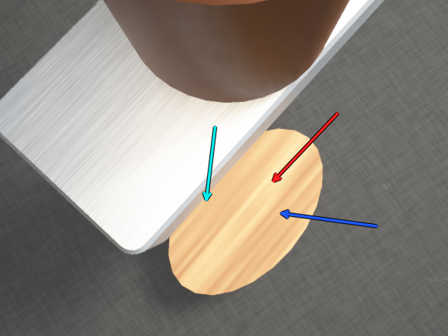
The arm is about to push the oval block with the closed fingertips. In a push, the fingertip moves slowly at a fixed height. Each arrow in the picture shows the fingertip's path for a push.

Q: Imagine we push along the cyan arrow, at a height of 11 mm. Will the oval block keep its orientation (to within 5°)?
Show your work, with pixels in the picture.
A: The push goes from (215, 127) to (206, 199).
In the picture, it goes mostly down.
The center of mass is at (245, 209).
The push's line passes left of the center of mass.
Pushing down, left of the center of mass, turns it counterclockwise.
Answer: No
